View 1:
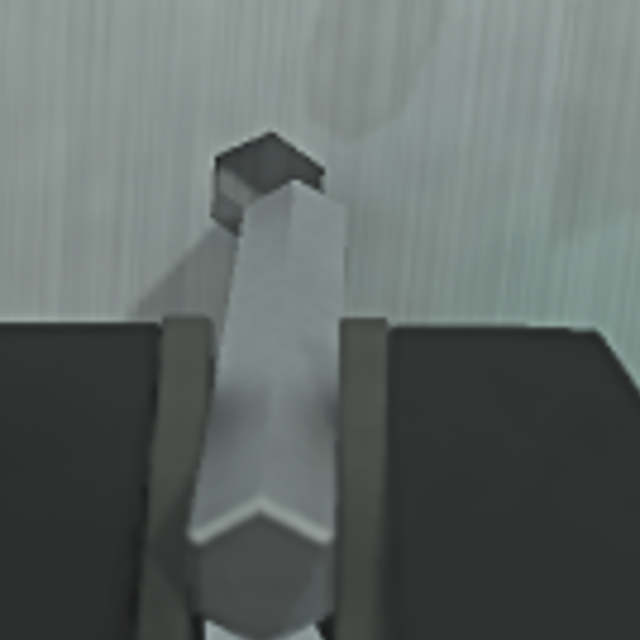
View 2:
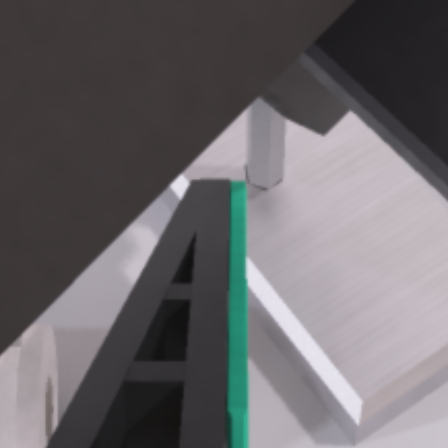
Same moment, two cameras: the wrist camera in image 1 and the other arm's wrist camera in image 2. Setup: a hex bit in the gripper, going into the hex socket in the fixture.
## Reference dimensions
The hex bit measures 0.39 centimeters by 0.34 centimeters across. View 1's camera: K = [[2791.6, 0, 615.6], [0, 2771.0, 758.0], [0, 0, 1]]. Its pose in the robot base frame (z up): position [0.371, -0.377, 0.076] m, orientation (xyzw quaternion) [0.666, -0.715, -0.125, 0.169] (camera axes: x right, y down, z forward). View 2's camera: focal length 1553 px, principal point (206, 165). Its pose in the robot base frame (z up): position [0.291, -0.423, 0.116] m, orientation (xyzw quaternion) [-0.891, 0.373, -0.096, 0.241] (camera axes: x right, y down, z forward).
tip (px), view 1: (296, 234)
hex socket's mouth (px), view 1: (267, 193)
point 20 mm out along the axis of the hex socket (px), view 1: (240, 348)
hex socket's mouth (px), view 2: (263, 172)
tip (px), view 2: (264, 173)
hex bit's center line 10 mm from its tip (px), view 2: (266, 122)
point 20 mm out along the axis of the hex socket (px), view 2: (268, 62)
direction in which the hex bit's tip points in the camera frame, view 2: [0.02, 0.49, 0.87]
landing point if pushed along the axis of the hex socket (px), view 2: (264, 184)
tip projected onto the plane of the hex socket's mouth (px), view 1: (298, 218)

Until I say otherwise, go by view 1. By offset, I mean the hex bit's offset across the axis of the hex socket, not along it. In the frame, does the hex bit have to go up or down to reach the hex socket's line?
It has to go up in the frame.

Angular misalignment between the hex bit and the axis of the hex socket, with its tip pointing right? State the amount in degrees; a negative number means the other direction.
-0.1

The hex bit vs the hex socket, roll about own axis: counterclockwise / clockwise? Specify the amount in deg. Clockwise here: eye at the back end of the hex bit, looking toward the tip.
5.7° counterclockwise

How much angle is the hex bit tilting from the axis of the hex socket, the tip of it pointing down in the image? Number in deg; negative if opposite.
-1.0

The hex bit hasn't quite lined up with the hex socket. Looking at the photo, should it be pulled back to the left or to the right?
It should be pulled back to the left.

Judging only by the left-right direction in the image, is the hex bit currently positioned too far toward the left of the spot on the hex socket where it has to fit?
No
